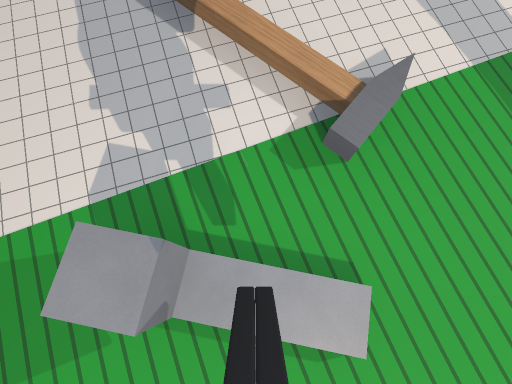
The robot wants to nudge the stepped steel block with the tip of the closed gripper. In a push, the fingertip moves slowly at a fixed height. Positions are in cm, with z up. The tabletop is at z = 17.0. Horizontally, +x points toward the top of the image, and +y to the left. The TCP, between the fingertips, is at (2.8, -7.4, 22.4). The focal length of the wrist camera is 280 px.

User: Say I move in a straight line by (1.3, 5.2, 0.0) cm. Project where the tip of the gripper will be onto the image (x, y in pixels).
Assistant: (140, 274)

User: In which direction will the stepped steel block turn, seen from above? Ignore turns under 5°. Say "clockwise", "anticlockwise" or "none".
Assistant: none

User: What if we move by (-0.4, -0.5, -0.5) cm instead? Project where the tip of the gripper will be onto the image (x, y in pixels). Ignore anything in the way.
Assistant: (266, 312)

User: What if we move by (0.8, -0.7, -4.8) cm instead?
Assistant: (265, 282)

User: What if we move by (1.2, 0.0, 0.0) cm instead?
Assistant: (255, 277)

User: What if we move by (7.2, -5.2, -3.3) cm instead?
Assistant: (338, 176)

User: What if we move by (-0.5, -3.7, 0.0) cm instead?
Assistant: (340, 317)

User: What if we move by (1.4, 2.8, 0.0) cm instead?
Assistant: (194, 272)
